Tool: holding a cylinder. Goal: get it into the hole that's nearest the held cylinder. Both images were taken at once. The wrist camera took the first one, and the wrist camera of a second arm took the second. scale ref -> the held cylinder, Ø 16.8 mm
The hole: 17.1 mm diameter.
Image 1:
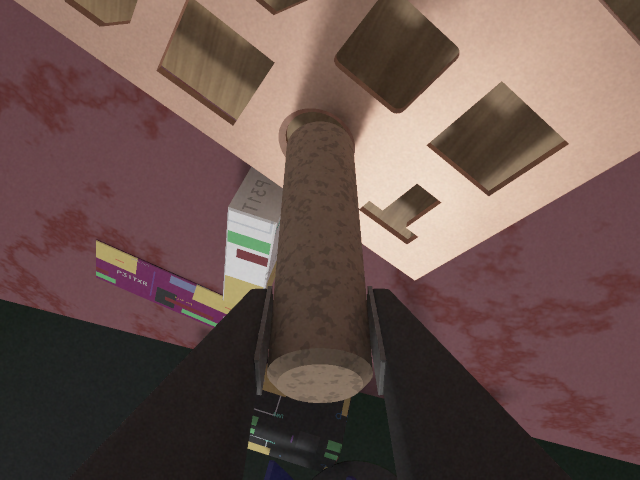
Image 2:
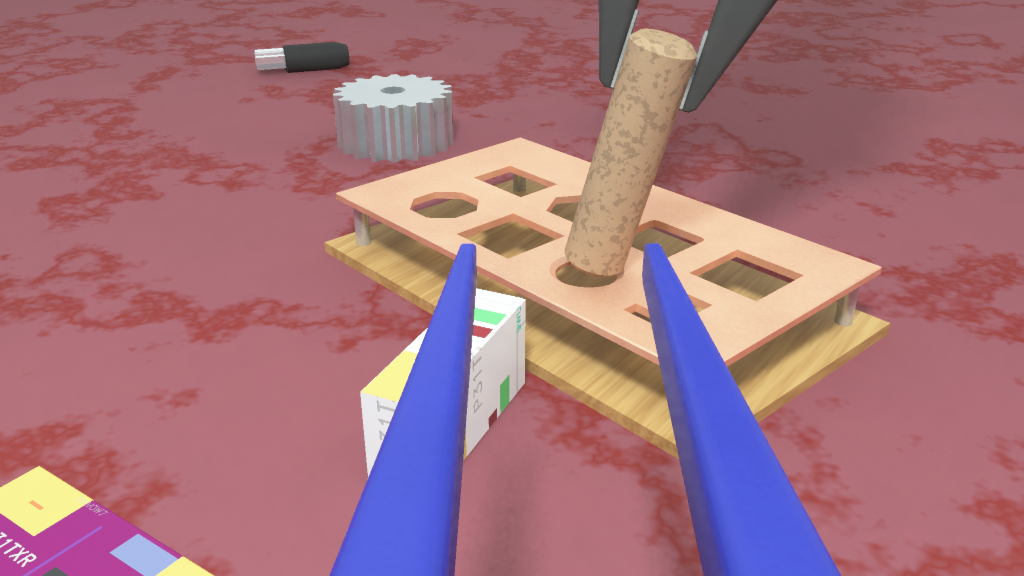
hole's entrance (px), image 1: (316, 144)
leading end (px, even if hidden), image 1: (319, 146)
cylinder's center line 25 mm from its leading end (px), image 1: (319, 215)
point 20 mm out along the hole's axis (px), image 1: (294, 193)
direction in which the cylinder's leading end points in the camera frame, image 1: [0.00, -0.73, 0.68]
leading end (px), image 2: (592, 263)
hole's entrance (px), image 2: (586, 269)
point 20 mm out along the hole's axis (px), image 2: (589, 201)
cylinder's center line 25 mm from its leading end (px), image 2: (619, 182)
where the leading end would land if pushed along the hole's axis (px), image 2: (592, 269)
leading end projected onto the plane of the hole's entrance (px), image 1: (321, 143)
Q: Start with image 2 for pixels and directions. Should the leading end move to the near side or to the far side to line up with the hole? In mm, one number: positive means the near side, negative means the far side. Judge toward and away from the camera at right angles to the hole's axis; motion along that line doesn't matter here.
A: 0.5
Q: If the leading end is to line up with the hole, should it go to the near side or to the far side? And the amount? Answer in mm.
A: 0.5 mm to the near side
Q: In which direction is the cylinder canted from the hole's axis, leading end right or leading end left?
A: left
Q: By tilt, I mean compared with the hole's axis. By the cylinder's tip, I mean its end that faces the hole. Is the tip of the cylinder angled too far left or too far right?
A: Too far left
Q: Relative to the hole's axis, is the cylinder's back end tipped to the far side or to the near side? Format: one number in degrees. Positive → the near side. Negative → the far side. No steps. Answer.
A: 2
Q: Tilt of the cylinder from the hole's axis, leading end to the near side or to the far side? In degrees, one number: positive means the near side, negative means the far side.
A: -2
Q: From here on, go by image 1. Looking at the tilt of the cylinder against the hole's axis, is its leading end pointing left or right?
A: left
